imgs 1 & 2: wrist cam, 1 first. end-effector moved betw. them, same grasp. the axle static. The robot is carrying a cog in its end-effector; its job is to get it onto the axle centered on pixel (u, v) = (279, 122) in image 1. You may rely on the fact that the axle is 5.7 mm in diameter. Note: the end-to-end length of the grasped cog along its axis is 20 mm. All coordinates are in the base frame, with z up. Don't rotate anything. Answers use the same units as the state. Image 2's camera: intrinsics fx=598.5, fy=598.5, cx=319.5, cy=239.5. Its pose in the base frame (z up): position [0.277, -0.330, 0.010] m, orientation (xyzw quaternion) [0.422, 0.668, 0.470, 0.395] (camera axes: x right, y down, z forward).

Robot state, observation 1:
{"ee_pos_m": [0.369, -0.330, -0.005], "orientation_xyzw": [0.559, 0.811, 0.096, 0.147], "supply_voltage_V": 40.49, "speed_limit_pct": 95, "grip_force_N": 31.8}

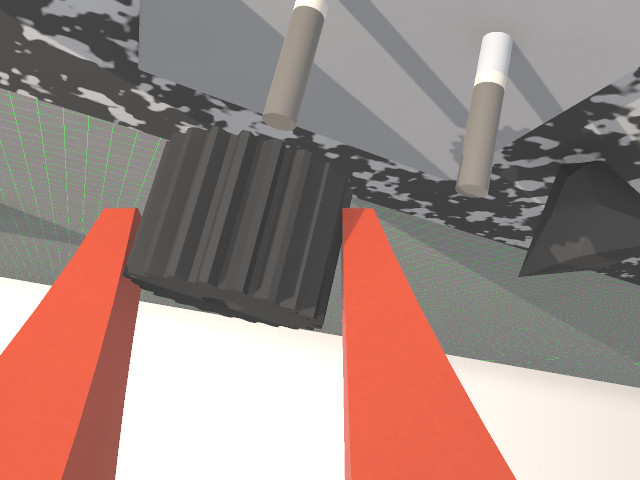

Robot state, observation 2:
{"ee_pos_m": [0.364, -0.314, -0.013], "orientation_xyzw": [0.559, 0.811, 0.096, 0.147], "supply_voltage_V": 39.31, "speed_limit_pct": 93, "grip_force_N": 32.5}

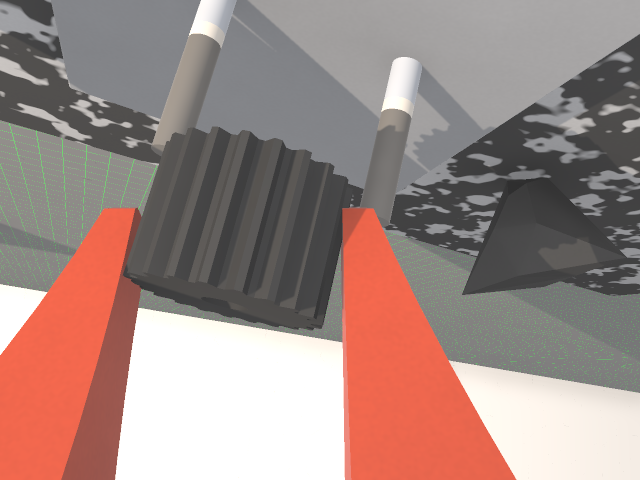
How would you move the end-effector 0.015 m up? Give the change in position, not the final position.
[0.000, 0.000, 0.015]

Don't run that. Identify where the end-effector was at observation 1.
[0.369, -0.330, -0.005]

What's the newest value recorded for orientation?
[0.559, 0.811, 0.096, 0.147]
